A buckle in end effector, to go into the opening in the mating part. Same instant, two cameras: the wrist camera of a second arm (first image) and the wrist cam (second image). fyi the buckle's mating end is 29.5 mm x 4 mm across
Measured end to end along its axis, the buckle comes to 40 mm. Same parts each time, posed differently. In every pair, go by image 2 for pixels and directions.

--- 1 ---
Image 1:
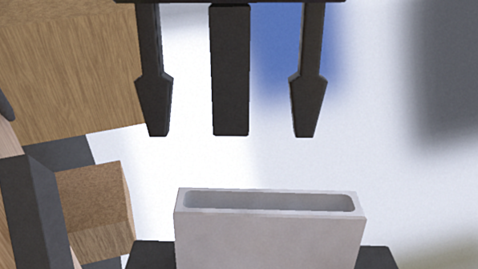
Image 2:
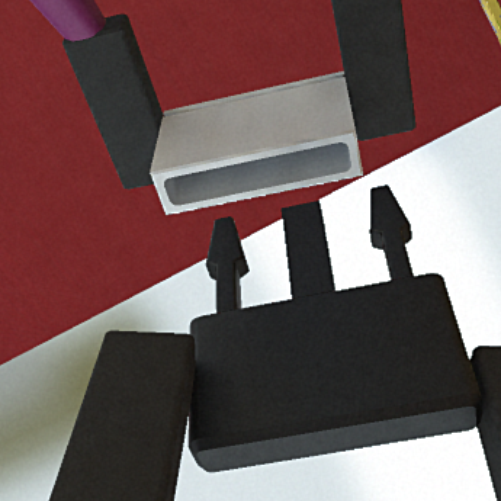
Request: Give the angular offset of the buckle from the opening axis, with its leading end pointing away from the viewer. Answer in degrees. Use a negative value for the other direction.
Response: -7
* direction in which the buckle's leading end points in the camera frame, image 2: [-0.05, -0.71, 0.70]

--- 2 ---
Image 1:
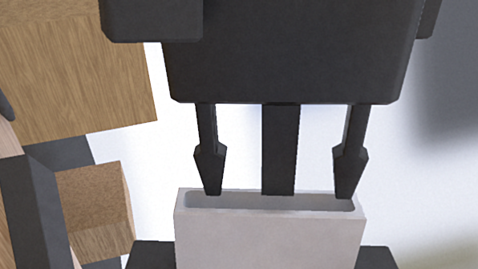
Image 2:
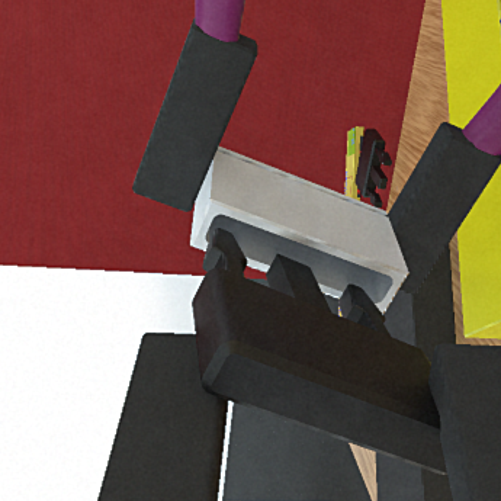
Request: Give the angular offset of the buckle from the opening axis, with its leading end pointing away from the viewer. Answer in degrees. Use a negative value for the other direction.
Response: +5
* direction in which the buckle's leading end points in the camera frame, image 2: [-0.13, -0.42, 0.90]

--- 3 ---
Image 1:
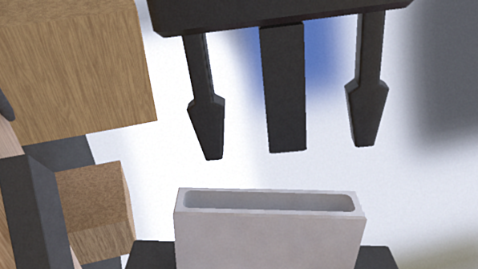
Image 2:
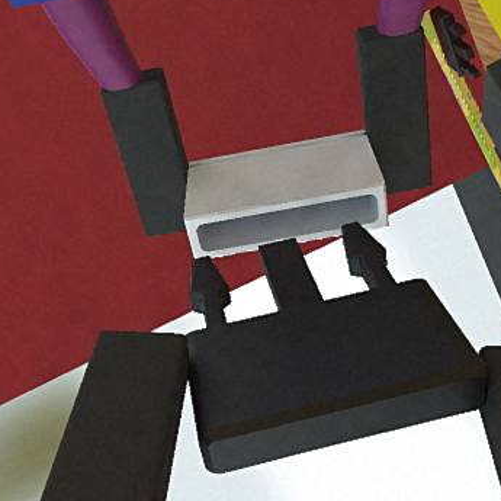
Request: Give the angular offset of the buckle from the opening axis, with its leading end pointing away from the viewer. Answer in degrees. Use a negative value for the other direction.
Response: +1
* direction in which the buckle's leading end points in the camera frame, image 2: [-0.18, -0.52, 0.84]

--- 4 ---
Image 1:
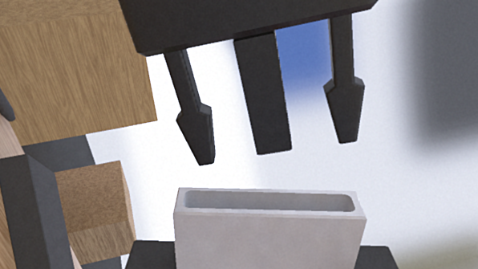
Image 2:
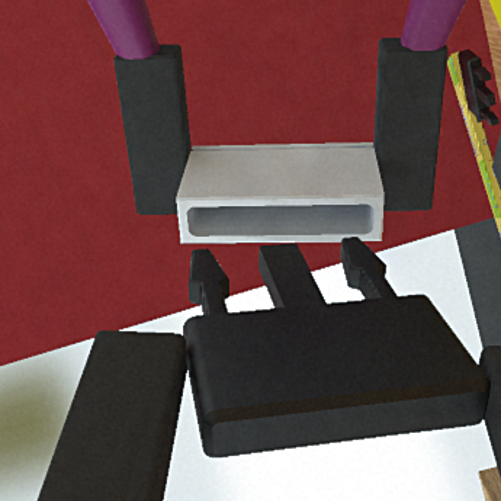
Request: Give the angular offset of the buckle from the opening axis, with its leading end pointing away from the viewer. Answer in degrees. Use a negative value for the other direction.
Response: +2
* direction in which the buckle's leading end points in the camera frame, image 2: [-0.19, -0.50, 0.84]

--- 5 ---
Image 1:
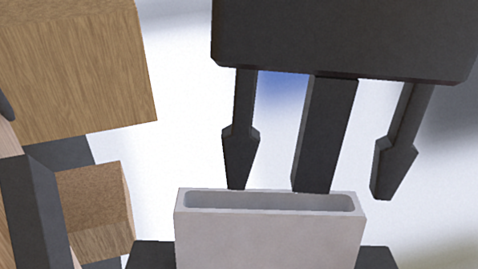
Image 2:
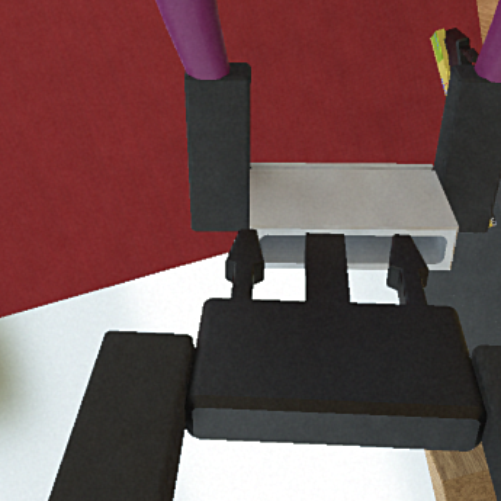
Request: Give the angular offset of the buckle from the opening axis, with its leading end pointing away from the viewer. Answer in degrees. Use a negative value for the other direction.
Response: +2
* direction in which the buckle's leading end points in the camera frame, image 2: [0.05, -0.56, 0.83]
